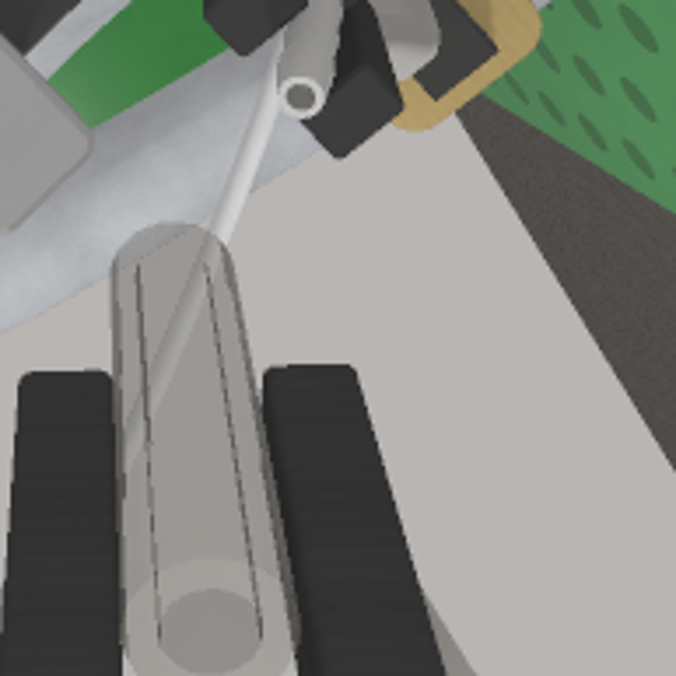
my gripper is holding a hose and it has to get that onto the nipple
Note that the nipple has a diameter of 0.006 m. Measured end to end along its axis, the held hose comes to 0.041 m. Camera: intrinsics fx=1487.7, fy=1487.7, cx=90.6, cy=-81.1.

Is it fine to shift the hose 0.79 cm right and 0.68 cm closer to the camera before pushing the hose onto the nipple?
Not yet. Tilt the hose's tail end 11.6 deg left and 5.2 deg farther from the camera, pivoting on its leading end. Then make that move, and push it straight on.
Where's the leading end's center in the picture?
x=172, y=276
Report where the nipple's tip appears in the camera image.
x=300, y=97
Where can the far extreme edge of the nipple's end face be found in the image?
x=295, y=117
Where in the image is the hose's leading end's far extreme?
x=161, y=330
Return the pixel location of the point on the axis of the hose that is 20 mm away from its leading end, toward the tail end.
x=187, y=417
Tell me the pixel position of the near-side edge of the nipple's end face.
x=305, y=77
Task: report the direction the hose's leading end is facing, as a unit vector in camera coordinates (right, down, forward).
[0.00, -0.30, 0.95]
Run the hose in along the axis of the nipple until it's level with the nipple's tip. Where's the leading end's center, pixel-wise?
x=211, y=135
